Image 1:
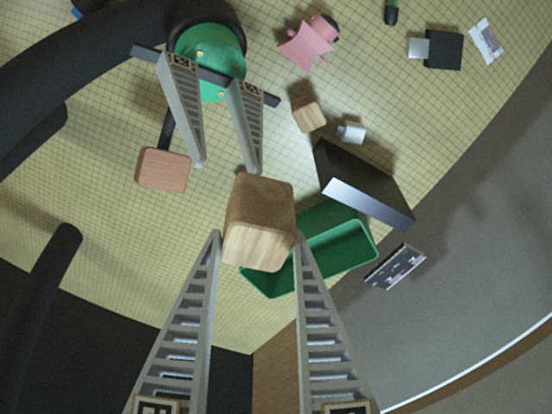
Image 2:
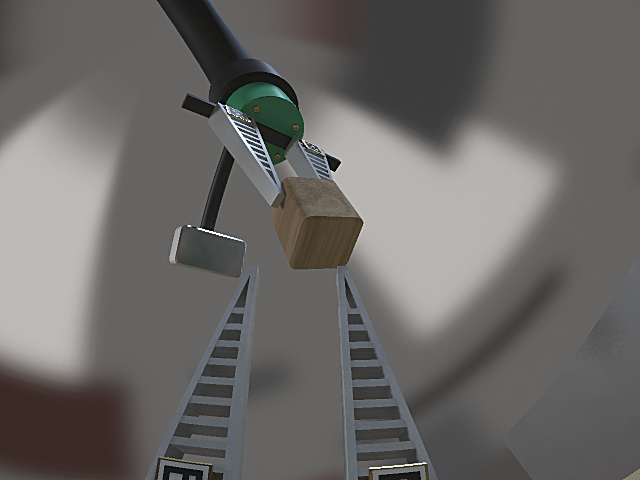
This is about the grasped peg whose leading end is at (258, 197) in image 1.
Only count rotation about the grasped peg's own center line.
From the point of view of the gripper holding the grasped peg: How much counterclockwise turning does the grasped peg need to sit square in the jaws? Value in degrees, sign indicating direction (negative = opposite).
18

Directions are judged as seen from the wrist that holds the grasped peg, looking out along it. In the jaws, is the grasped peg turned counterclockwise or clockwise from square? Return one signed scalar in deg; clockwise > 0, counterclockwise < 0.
18

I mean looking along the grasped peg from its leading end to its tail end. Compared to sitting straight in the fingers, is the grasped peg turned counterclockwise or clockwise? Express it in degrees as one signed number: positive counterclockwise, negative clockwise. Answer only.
18

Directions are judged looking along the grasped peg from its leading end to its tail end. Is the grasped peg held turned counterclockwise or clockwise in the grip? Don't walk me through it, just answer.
counterclockwise

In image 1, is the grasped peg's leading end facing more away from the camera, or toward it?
away
